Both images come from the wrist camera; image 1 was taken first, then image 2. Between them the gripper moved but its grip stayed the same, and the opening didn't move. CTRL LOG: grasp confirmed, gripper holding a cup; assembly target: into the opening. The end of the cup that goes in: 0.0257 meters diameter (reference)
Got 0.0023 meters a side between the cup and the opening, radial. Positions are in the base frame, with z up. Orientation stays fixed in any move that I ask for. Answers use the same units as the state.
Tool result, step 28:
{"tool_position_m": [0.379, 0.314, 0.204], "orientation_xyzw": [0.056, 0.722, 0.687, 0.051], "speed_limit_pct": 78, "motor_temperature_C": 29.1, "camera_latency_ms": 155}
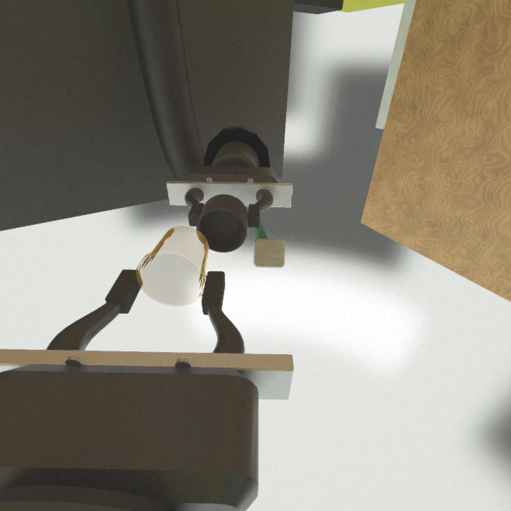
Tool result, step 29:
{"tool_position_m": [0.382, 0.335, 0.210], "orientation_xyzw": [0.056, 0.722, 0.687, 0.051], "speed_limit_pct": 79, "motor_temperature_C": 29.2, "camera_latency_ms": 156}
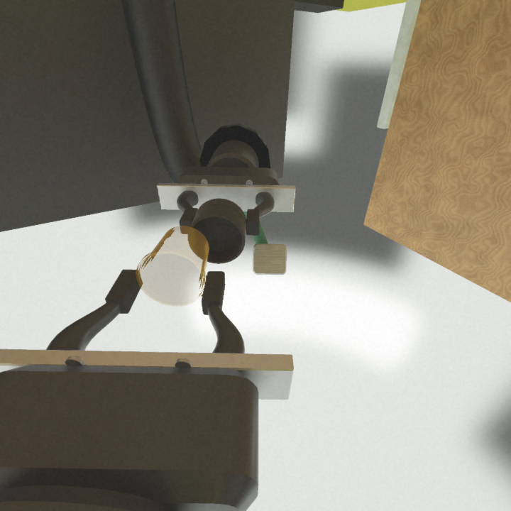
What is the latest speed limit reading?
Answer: 79%
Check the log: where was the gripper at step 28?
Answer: [0.379, 0.314, 0.204]
